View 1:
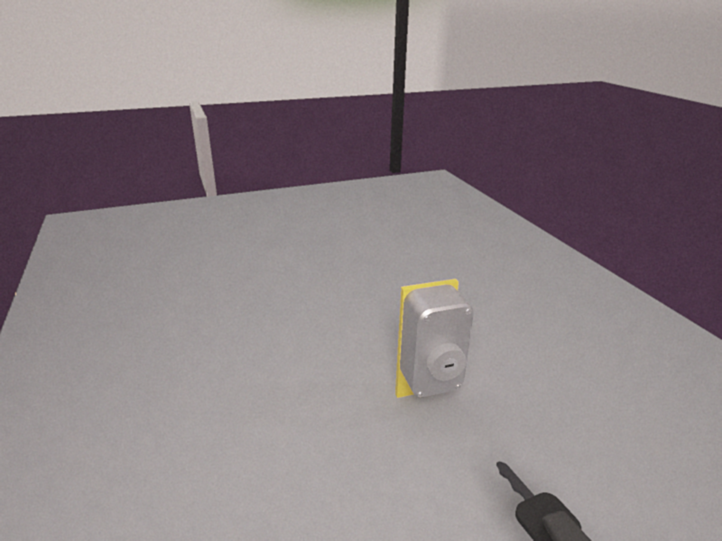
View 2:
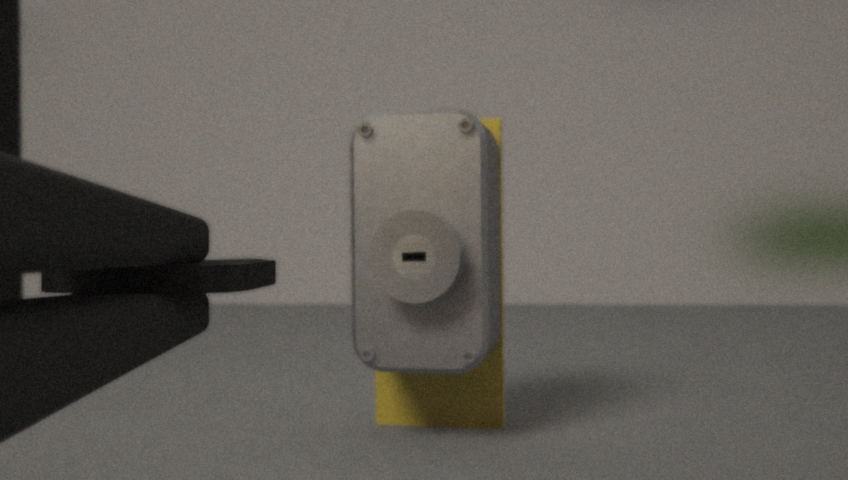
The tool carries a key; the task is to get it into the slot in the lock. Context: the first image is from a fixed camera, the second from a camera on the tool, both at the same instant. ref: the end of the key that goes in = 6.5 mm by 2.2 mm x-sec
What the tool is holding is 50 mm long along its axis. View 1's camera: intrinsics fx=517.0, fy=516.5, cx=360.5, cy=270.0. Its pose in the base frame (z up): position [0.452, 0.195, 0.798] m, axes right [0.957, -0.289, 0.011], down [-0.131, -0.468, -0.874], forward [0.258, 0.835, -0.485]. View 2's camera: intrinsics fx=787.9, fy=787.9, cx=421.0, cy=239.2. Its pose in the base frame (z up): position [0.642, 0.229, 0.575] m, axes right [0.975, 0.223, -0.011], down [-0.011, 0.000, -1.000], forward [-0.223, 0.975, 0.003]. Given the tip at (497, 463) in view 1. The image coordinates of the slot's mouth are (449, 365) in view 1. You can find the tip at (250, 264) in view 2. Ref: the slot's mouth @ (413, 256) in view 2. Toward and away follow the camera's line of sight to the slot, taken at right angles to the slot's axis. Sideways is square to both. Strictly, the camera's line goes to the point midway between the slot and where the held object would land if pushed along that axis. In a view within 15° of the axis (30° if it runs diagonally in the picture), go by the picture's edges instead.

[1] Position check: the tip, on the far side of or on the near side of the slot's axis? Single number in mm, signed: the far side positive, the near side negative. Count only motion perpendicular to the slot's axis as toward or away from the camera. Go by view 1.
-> -5.6
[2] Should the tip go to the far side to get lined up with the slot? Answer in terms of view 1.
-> Yes
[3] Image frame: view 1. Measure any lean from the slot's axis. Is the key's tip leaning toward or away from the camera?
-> It's leaning toward the camera.
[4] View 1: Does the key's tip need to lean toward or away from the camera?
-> It needs to lean away from the camera.
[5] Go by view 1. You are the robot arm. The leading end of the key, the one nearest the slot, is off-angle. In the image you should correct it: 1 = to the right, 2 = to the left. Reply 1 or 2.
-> 1
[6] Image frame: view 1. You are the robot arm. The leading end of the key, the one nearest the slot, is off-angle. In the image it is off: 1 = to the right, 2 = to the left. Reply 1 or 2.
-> 2
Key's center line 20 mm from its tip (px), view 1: (522, 491)
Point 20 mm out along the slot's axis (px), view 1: (462, 384)
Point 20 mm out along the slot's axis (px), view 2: (395, 258)
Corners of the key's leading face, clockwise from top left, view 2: (244, 258), (255, 258), (255, 270), (244, 270)
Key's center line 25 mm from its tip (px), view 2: (201, 270)
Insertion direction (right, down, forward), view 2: [0.22, 0.00, 0.97]
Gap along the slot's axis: 82.4 mm
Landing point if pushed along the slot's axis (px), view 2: (378, 255)
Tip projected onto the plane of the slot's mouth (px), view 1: (435, 367)
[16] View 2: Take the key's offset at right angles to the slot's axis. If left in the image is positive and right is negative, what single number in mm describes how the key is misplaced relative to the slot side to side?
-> +10.2 mm
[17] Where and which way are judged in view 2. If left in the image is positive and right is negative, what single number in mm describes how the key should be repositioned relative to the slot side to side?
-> -10.2 mm
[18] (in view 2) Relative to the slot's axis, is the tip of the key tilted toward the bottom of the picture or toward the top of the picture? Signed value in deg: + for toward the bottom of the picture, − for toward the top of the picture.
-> 0
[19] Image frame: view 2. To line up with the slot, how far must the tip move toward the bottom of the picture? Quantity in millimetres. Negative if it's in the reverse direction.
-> 0.3
